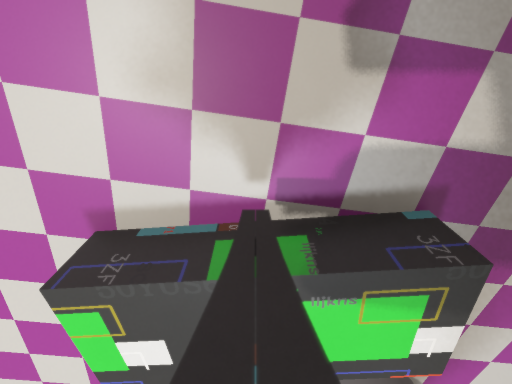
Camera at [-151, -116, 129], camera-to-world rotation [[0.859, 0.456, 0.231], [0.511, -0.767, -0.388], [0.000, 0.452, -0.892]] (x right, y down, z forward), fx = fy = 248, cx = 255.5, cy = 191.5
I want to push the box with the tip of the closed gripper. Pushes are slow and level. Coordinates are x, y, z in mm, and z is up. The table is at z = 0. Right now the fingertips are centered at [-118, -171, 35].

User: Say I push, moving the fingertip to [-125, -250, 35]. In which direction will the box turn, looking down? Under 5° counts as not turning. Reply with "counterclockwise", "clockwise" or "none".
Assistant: counterclockwise
